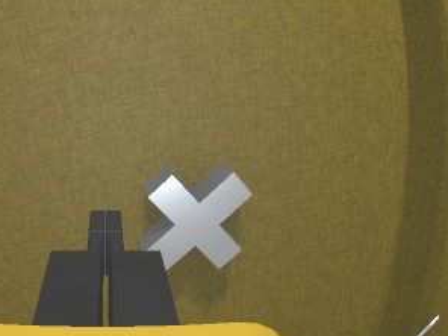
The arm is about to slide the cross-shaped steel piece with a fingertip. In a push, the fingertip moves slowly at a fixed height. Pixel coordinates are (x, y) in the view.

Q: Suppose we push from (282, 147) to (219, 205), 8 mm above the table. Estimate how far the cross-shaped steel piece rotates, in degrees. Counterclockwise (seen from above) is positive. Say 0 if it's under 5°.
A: -13
